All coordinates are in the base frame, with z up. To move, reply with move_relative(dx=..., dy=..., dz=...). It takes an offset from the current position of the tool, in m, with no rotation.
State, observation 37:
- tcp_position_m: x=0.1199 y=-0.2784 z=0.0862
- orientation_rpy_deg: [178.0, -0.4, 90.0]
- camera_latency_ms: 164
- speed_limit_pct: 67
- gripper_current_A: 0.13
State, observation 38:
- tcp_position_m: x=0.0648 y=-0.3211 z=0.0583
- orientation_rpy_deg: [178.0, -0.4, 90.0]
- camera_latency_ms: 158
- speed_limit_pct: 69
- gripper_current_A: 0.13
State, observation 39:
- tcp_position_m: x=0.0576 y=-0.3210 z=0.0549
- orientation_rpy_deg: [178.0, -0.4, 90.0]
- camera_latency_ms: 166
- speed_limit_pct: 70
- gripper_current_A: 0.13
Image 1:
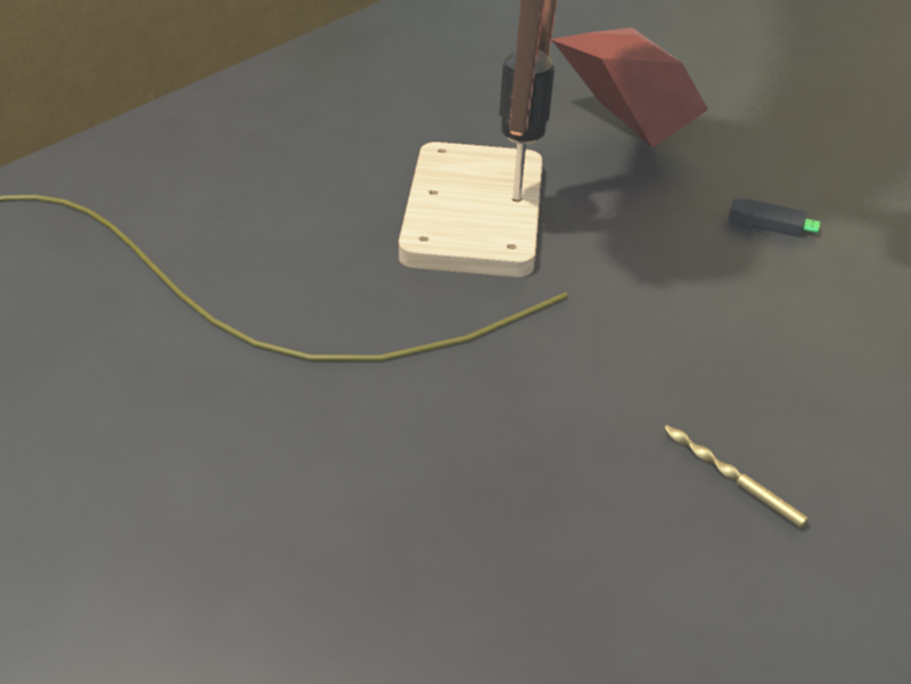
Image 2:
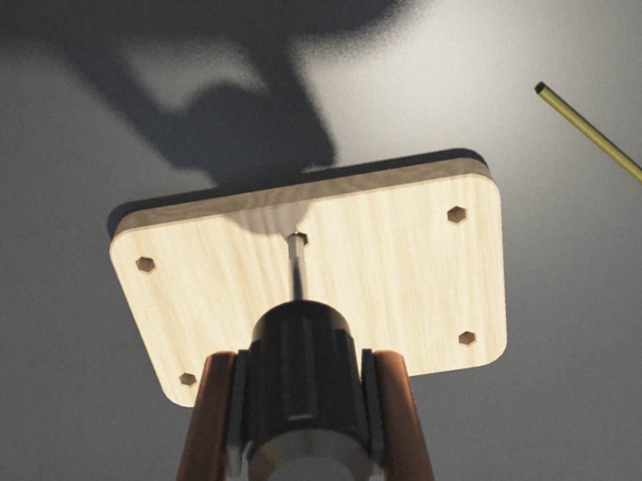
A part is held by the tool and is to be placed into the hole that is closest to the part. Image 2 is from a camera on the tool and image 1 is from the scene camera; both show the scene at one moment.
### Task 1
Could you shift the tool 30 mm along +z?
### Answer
move_relative(dx=0.0000, dy=0.0000, dz=0.0300)
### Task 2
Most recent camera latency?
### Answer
166 ms
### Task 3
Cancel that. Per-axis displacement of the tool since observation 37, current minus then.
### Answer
x=-0.0623 y=-0.0426 z=-0.0313
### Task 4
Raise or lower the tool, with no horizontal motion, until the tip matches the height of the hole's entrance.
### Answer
move_relative(dx=0.0000, dy=0.0000, dz=-0.0002)
